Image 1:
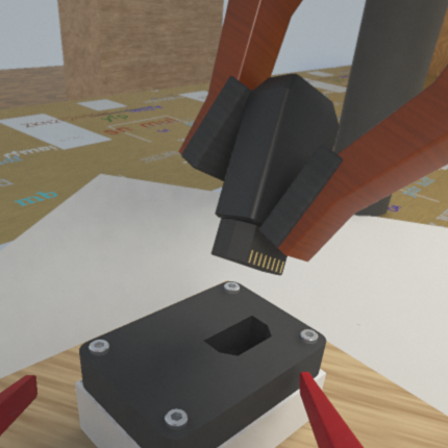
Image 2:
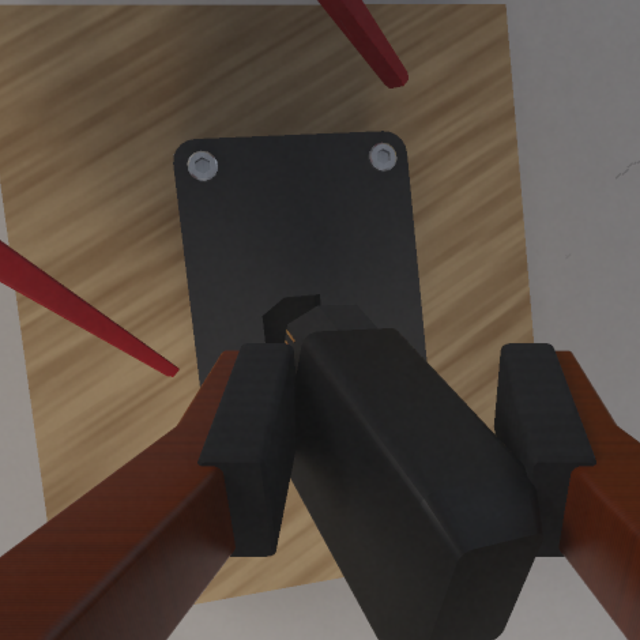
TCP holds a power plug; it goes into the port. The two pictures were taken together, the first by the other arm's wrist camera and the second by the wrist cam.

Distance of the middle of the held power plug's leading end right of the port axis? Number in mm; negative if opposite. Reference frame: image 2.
+0.7
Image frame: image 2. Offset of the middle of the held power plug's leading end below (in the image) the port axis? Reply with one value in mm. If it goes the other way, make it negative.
+0.9
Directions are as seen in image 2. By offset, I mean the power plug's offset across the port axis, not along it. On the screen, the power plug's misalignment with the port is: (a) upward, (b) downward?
(b) downward
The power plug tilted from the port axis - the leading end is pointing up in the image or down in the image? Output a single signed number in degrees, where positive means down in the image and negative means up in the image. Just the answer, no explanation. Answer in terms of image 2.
-29
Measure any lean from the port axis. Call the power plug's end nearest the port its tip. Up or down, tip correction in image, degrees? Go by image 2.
Down 29°
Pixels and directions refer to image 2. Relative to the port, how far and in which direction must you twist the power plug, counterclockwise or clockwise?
Twist it 8° counterclockwise.
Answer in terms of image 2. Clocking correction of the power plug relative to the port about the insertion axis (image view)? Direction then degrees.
CCW 8 deg
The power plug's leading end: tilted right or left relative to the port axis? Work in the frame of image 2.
Left
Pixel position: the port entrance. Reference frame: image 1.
(241,336)
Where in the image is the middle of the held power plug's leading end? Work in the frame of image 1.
(250,266)
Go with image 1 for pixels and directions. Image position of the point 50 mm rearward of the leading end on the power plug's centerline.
(298,100)
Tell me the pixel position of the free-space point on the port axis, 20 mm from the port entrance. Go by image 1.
(248,283)
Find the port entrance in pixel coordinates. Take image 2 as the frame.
(296,350)
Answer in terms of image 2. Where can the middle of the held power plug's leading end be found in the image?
(313,361)
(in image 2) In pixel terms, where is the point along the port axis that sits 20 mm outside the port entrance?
(306,355)
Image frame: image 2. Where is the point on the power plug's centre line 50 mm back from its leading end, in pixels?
(469,581)
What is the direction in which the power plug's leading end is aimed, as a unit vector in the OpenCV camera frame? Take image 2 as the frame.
[-0.46, -0.52, 0.72]
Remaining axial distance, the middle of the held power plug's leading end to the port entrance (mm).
25.1 mm
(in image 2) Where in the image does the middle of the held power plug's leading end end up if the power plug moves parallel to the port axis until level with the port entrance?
(299,354)
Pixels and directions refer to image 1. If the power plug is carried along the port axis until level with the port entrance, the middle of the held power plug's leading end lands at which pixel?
(242,334)
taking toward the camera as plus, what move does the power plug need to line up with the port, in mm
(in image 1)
+1.1 mm
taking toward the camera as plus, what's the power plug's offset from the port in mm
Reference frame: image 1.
-1.1 mm
